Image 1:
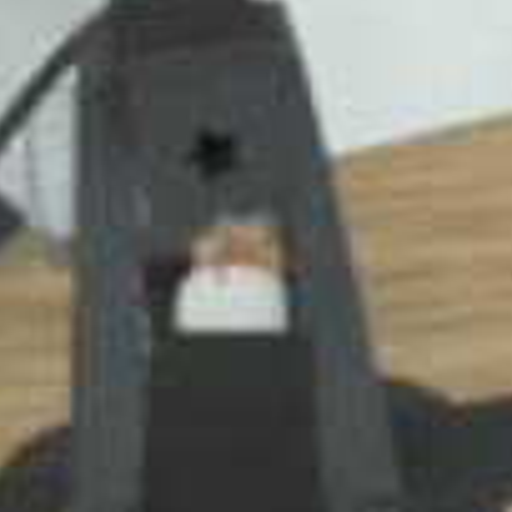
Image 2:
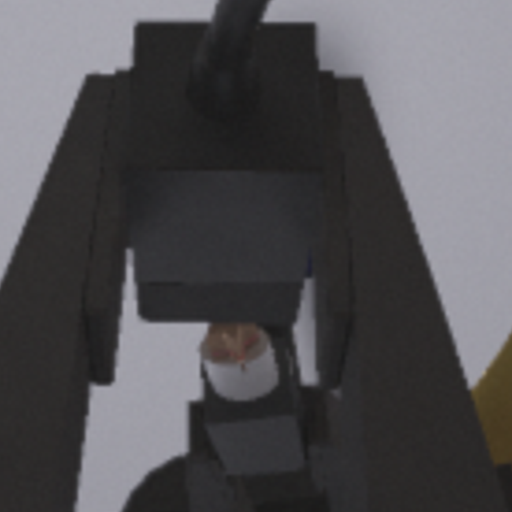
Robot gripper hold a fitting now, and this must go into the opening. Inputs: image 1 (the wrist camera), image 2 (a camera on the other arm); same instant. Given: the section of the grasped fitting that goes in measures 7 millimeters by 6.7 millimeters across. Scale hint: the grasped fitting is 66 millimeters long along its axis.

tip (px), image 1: (232, 241)
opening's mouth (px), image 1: (215, 155)
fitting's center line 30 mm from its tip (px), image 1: (231, 431)
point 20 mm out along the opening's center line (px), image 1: (242, 248)
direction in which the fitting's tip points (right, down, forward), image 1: [0.09, -0.52, 0.85]
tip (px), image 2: (225, 318)
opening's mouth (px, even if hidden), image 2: (219, 258)
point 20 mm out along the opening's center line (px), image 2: (217, 327)
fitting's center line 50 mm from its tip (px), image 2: (262, 430)
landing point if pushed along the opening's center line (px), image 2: (228, 245)
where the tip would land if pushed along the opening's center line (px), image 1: (204, 142)

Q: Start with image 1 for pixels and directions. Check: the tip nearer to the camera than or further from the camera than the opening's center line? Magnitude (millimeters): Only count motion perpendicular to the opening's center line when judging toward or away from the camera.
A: nearer, 2 mm

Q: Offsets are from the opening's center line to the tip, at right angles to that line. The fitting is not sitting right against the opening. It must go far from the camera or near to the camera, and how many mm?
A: Far from the camera, by 2 mm.

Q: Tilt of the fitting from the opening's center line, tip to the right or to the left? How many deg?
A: right, 8.2 deg

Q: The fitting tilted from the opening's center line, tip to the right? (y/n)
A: yes

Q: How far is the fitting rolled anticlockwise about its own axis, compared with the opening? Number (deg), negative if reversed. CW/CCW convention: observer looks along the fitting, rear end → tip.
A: -5.8

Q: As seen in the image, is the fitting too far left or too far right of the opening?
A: Too far left

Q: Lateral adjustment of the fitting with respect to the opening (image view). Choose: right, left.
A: Right

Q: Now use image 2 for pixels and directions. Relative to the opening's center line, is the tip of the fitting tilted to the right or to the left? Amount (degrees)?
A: left, 8.4 deg

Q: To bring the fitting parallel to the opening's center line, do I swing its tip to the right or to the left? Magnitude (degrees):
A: right, 8.4 deg

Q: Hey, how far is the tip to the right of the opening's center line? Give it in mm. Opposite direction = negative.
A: 1
